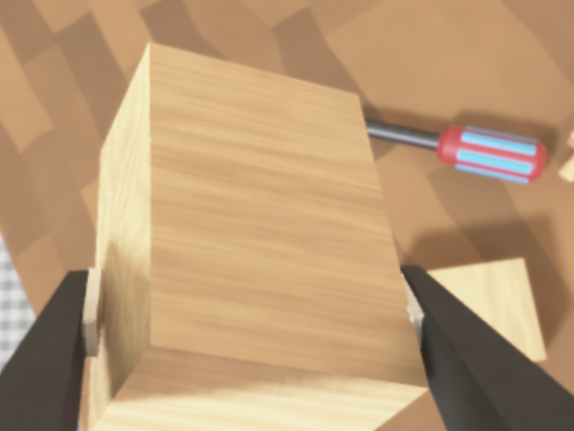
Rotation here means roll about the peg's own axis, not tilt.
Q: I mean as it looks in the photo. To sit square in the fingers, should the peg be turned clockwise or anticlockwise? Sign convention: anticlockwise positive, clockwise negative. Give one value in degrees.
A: 20
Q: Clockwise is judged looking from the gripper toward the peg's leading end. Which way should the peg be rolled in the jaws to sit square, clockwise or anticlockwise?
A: Anticlockwise
